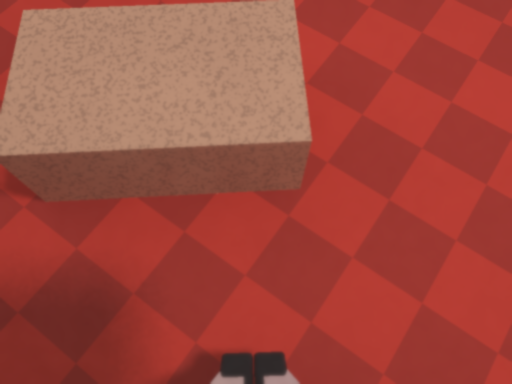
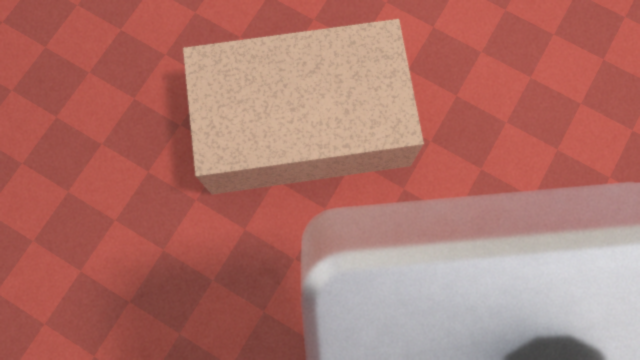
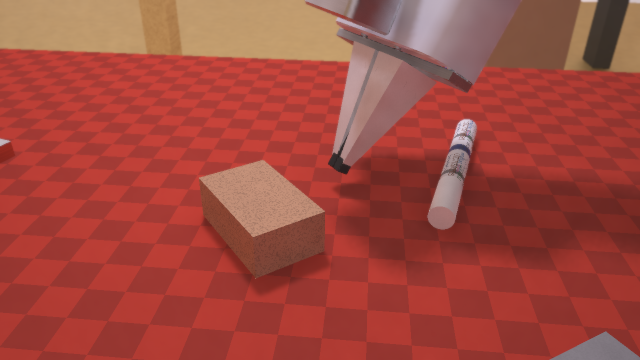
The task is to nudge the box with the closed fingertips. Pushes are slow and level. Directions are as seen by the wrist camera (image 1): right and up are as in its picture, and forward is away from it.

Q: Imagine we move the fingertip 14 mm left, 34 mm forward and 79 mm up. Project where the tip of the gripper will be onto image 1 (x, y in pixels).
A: [205, 51]

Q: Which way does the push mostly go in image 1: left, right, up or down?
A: up

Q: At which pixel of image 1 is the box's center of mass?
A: [167, 103]

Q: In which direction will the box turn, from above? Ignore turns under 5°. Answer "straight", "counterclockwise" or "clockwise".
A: counterclockwise

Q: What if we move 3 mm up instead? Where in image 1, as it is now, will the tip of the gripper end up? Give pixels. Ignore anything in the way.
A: [253, 355]

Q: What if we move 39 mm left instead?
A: [68, 371]
